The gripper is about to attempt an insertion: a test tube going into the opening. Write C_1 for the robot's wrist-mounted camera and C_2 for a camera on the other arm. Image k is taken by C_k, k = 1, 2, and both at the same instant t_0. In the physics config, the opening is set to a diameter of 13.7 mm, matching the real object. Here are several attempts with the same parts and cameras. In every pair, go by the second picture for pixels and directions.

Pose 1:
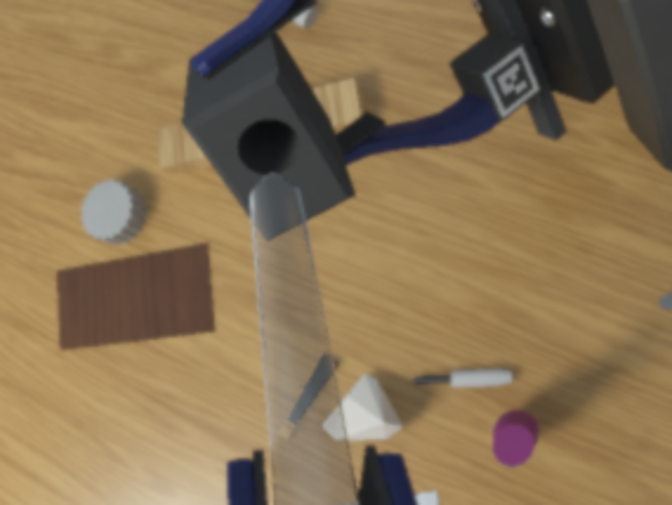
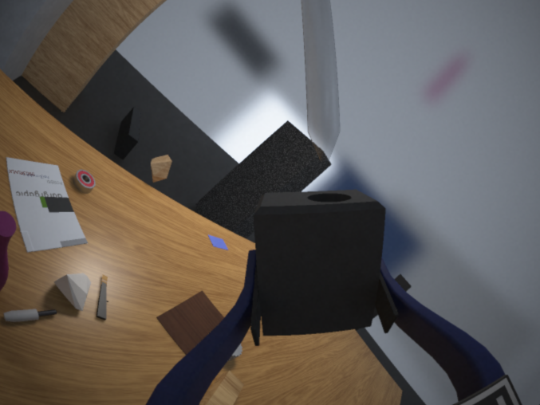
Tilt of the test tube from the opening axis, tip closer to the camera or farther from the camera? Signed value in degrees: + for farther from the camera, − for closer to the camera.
0
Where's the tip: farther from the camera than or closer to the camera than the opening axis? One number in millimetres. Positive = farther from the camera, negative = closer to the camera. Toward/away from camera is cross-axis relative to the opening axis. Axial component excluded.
0.4
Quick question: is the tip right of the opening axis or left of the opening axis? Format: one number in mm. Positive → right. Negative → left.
-1.4
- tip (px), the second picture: (324, 161)
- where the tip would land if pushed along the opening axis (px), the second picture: (325, 197)

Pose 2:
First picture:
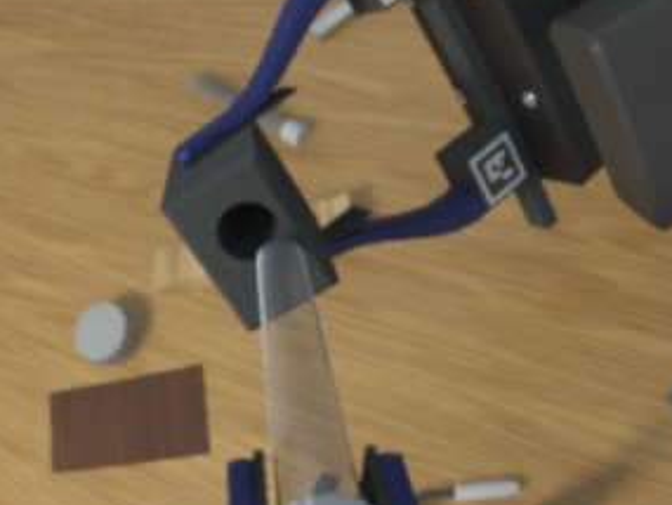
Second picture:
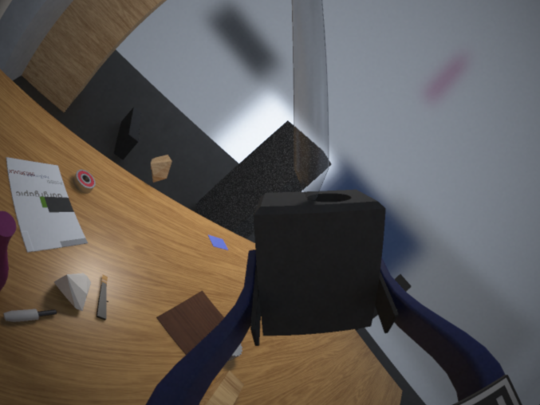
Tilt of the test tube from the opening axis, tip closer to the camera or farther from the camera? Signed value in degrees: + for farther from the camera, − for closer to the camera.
0
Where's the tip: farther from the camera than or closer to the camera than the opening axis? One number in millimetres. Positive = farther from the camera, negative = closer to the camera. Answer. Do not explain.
-4.7
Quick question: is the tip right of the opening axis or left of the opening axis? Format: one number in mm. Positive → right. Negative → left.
-5.4
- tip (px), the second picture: (311, 199)
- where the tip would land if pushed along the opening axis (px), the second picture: (311, 200)

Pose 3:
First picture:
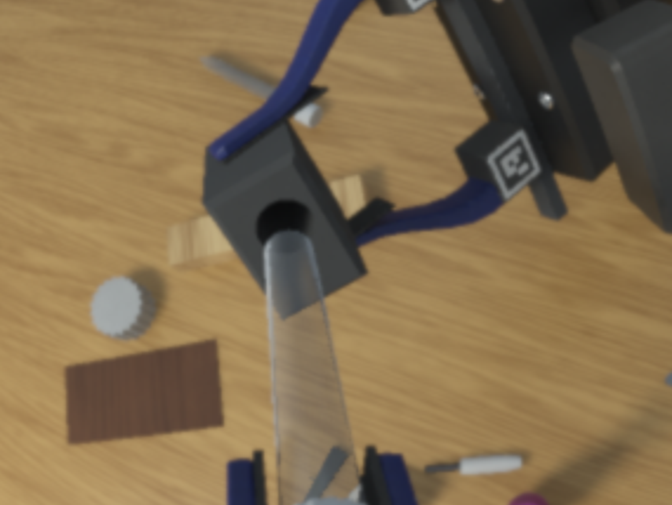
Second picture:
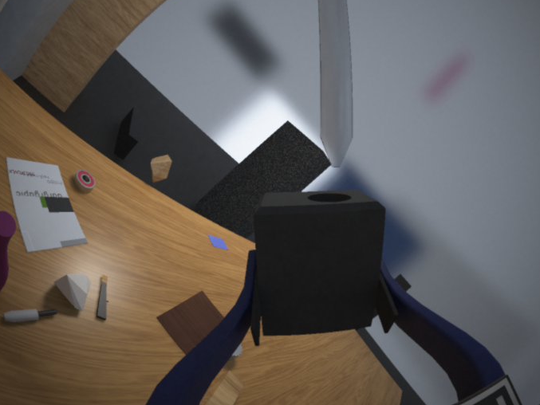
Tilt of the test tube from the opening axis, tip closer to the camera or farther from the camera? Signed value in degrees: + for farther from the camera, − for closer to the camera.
-1
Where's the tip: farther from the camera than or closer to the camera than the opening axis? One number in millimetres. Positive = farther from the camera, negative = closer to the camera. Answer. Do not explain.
-0.1
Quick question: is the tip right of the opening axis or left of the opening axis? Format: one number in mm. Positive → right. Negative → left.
2.0
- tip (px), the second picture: (335, 167)
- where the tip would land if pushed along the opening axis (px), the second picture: (335, 197)

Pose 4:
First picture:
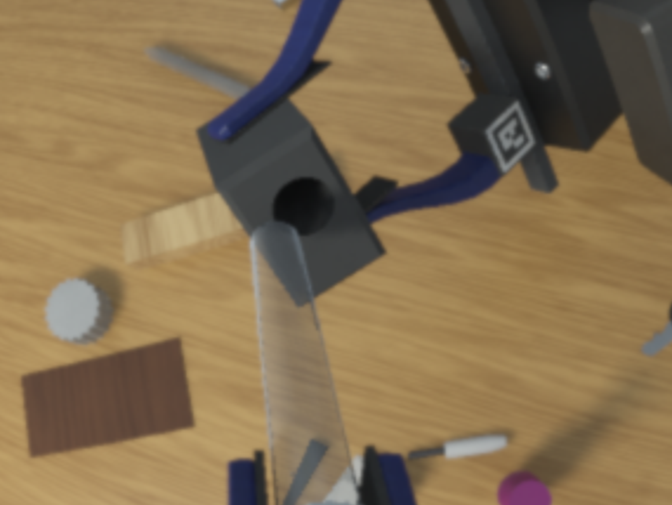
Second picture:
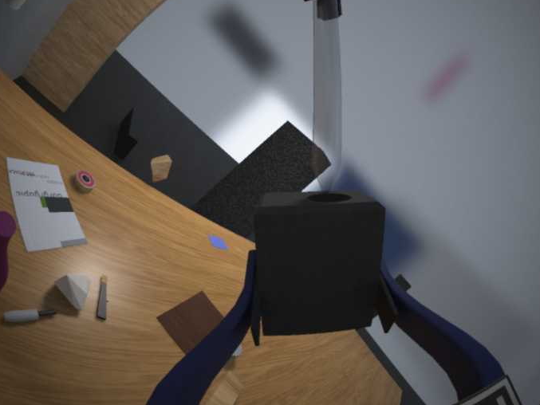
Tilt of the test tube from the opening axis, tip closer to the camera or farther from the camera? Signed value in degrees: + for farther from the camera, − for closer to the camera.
-6
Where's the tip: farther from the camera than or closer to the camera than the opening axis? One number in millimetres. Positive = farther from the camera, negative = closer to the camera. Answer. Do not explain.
7.8
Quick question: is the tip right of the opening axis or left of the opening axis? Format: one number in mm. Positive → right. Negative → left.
-1.2
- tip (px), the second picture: (325, 191)
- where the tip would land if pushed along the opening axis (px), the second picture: (325, 192)

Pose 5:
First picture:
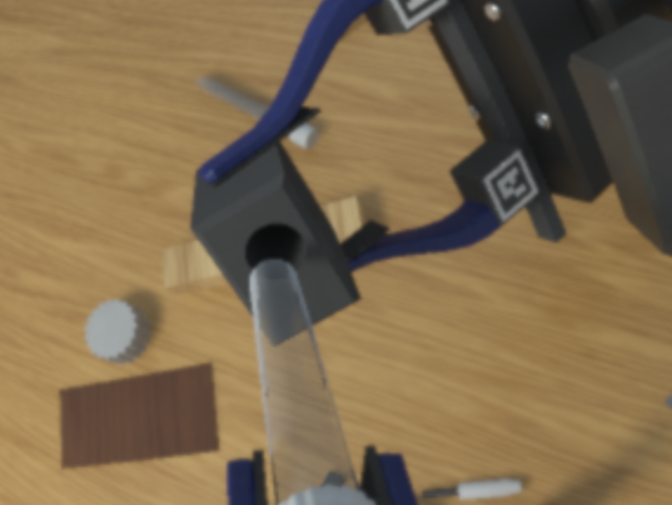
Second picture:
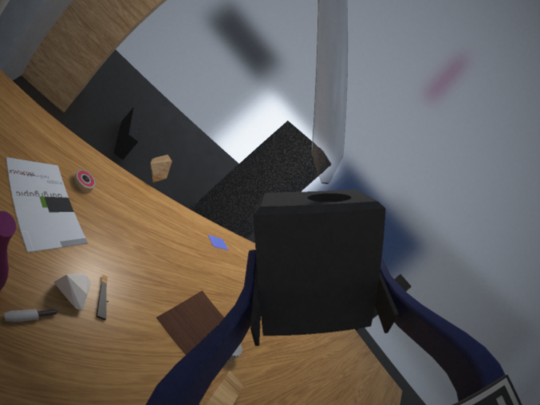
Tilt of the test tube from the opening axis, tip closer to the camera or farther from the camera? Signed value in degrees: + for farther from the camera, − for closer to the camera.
2
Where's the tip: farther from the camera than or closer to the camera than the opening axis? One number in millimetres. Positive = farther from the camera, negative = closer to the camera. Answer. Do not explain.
1.9
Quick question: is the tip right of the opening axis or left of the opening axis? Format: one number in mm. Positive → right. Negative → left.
-1.3
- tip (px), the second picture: (325, 183)
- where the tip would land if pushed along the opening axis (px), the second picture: (325, 196)

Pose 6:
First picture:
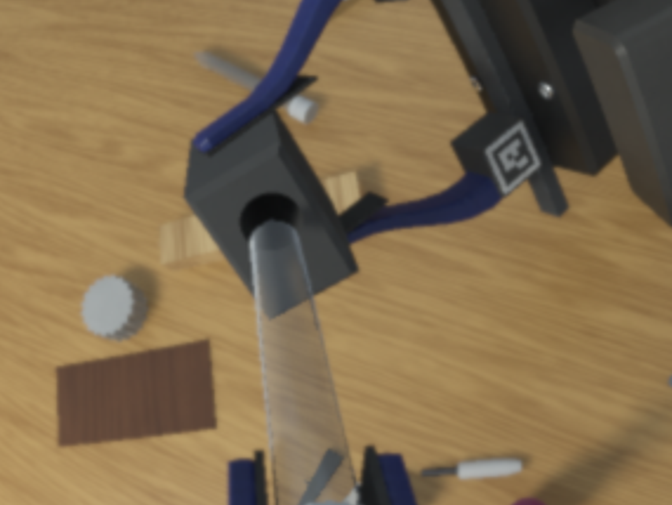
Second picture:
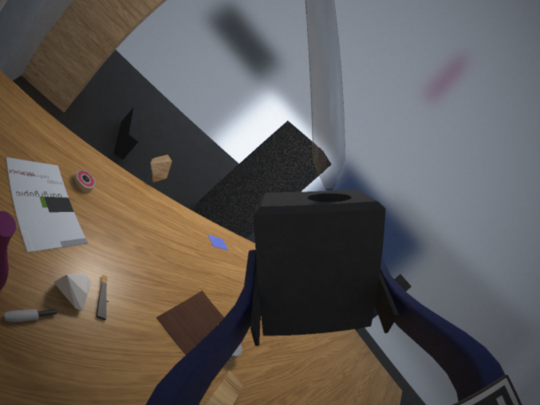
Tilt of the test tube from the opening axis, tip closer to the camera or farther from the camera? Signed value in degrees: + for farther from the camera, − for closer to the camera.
0
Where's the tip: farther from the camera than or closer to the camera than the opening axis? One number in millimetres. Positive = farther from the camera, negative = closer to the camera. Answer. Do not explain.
0.0
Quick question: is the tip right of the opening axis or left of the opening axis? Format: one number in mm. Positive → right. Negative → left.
0.0
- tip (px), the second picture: (329, 189)
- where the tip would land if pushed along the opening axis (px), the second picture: (329, 197)
